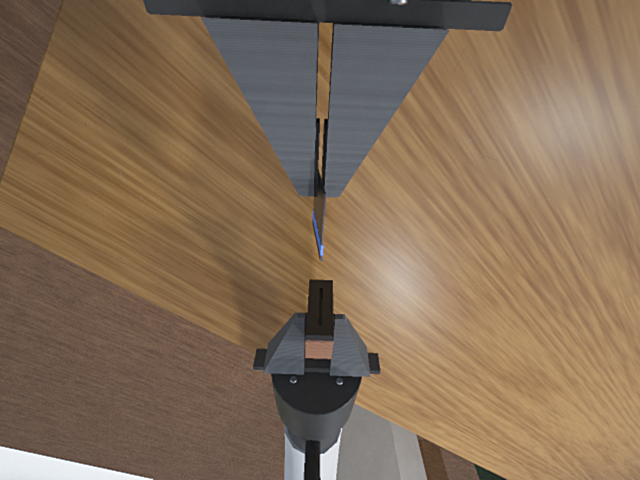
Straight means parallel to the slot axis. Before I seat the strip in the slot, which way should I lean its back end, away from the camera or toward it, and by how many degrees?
Away from the camera, by 2 degrees.
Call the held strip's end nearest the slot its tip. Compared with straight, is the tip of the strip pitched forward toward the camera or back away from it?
The tip is pitched back away from the camera.
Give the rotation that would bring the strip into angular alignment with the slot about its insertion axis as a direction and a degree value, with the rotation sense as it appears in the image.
clockwise 10 deg
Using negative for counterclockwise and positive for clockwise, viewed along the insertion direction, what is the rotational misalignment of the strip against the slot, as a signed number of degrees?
-10°
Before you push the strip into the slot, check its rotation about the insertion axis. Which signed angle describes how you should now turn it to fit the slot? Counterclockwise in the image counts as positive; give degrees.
-10°
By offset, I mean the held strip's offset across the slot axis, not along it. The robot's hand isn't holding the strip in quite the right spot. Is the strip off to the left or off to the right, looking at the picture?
It's off to the left.
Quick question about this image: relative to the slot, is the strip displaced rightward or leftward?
It's displaced leftward.
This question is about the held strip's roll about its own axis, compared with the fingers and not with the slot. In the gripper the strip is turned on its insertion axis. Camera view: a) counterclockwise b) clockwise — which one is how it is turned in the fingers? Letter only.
a
